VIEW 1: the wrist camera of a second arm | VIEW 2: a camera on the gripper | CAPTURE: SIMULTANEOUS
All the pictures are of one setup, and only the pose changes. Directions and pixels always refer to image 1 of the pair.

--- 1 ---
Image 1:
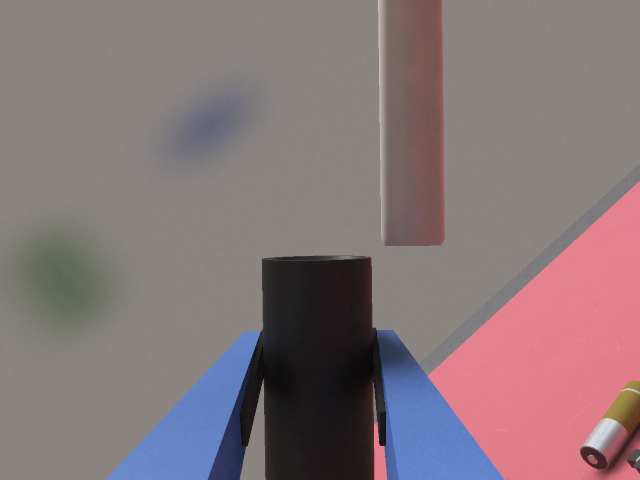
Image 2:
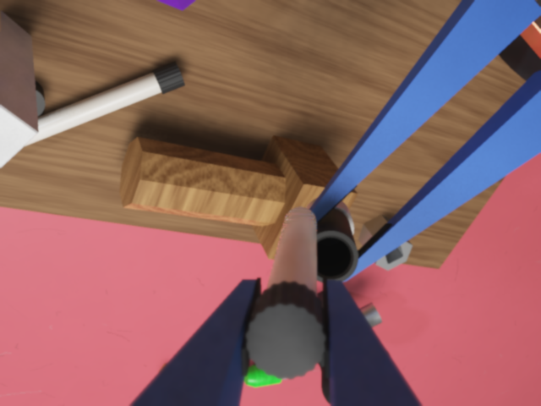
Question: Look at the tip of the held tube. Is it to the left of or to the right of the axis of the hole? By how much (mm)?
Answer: right, 16.6 mm

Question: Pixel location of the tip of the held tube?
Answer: (413, 245)

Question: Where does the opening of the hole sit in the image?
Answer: (316, 257)

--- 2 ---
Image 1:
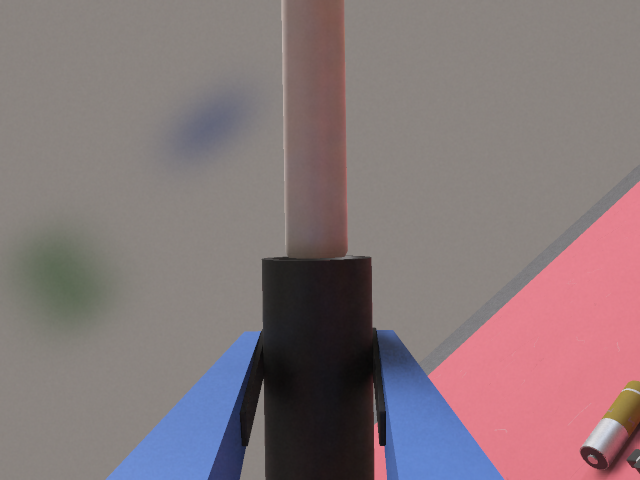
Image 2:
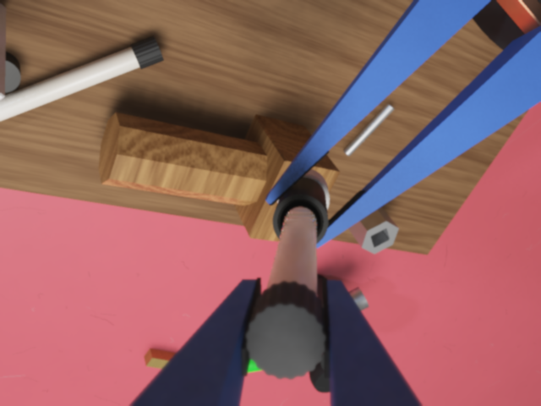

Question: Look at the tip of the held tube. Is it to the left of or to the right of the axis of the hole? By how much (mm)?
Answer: 0.0 mm

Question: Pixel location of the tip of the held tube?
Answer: (316, 257)

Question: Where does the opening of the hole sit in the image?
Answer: (316, 257)
